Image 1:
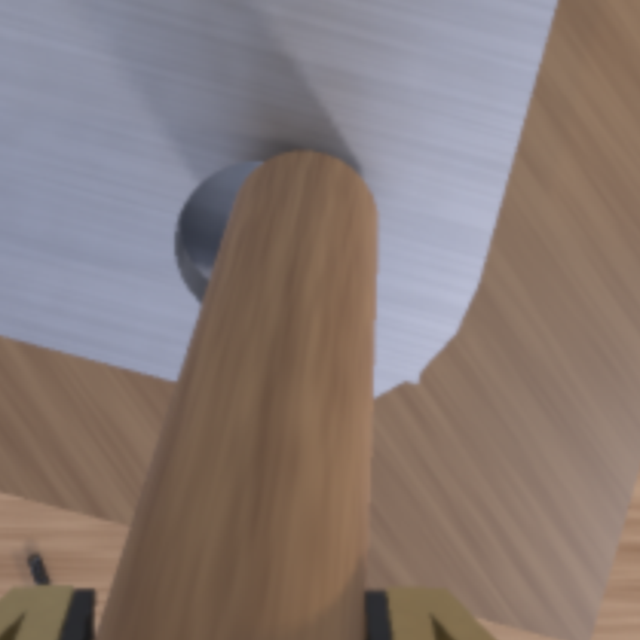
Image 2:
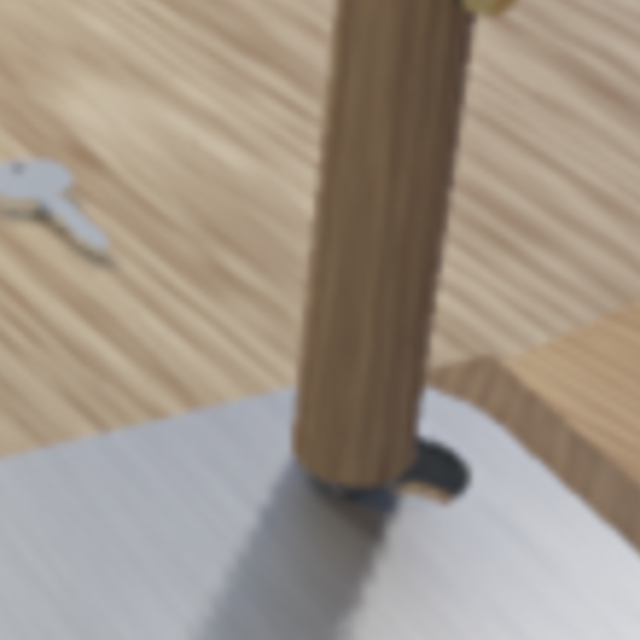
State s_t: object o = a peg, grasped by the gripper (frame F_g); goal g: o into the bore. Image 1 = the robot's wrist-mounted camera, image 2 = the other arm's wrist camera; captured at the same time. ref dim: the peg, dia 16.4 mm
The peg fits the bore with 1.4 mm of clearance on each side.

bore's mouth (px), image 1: (258, 243)
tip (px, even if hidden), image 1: (305, 219)
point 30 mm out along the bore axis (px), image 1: (250, 370)
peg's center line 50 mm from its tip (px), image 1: (262, 470)
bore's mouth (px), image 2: (398, 472)
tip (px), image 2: (352, 454)
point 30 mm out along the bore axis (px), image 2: (410, 266)
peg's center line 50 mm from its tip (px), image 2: (394, 105)
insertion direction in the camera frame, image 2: [-0.02, 0.80, 0.61]
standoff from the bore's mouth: 1.6 mm
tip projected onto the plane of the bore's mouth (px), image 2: (351, 464)
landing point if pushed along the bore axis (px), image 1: (305, 214)
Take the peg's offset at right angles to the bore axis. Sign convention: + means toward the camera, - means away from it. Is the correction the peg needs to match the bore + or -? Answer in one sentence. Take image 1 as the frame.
The correction is -.
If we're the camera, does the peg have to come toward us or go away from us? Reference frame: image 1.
away from us
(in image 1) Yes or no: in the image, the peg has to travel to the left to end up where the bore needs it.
Yes
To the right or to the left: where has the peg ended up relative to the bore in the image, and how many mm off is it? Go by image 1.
To the right, 5.2 mm
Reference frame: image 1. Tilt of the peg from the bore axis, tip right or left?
right
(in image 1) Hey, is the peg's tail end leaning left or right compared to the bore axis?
left
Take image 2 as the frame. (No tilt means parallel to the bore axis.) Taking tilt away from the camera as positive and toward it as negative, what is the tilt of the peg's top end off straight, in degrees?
-2.5°
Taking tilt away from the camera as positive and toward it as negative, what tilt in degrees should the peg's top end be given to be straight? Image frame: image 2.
+2.5°
